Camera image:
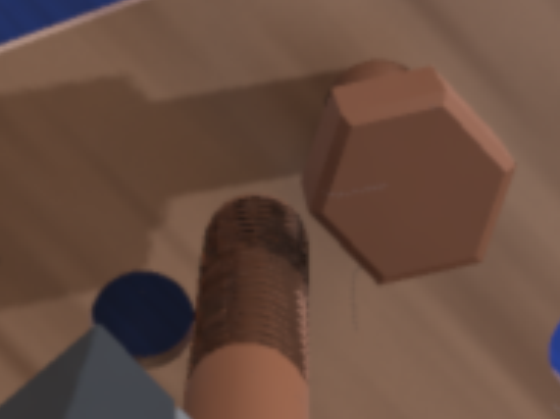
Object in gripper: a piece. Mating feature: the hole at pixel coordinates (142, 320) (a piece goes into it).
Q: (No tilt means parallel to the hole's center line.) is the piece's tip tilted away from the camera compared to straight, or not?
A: no
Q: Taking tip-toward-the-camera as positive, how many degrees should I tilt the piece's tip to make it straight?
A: -4 degrees
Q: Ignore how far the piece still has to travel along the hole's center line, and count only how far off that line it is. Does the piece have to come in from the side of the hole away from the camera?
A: No
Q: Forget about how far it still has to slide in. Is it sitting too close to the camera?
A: Yes
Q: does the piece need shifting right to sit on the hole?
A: no
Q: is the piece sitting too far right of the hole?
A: yes
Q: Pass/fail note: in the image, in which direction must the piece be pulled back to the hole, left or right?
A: Left
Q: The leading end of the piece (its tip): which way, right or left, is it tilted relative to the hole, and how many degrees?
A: Right, 5°
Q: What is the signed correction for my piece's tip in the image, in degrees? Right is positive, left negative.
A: -5°
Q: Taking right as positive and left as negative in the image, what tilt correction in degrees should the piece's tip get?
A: -5°
